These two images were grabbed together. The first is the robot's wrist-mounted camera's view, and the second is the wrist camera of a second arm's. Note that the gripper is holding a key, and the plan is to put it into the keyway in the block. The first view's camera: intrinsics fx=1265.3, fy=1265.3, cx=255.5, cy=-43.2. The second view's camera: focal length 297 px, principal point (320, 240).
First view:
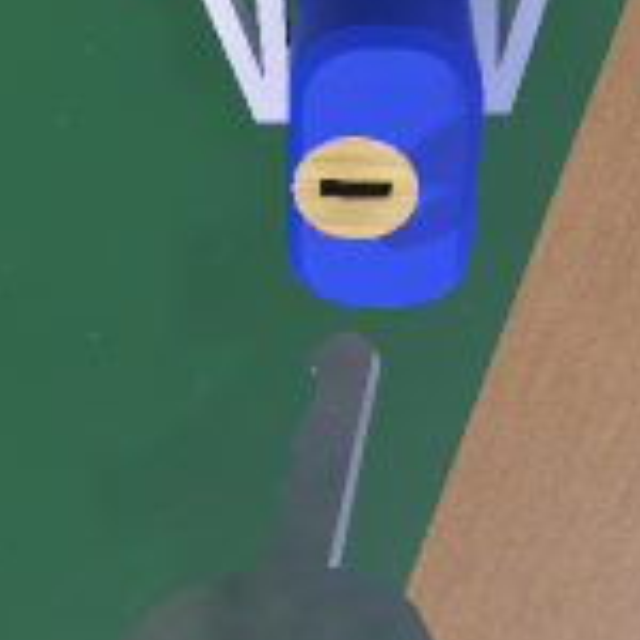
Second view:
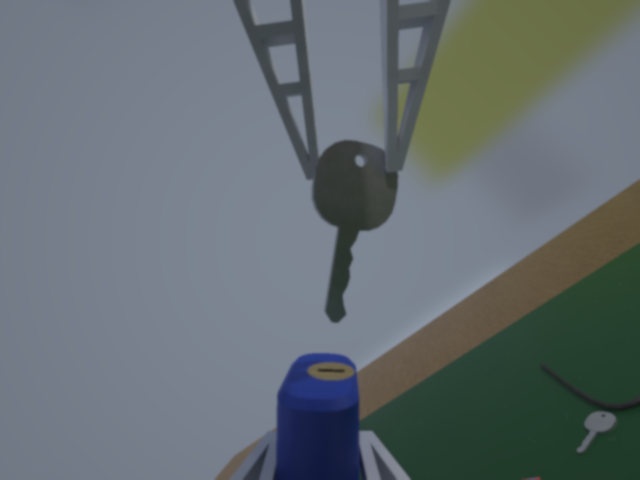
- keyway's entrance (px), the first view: (355, 189)
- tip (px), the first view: (347, 339)
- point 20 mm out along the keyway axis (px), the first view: (356, 320)
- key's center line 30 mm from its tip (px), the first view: (288, 582)
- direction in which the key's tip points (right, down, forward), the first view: [0.22, -0.38, 0.90]
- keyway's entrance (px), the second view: (331, 370)
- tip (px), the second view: (334, 321)
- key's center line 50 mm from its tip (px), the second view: (358, 167)
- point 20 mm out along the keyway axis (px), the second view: (331, 299)
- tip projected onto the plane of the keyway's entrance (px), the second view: (334, 358)
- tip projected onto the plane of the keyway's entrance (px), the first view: (348, 265)
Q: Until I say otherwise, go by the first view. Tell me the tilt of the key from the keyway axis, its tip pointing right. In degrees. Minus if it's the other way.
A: 8.9
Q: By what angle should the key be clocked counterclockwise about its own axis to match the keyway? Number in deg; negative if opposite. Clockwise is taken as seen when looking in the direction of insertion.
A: -18.9
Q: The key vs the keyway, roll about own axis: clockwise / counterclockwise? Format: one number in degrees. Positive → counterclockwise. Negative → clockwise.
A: 18.9
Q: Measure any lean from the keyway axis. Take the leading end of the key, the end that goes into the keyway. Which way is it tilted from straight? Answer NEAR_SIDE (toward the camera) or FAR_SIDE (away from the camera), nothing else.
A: FAR_SIDE
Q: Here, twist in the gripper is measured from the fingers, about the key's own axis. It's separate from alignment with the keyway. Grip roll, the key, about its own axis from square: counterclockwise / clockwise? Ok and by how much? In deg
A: counterclockwise, 18.3 degrees
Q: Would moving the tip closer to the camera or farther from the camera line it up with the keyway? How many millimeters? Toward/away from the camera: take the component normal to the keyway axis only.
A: closer, 10 mm
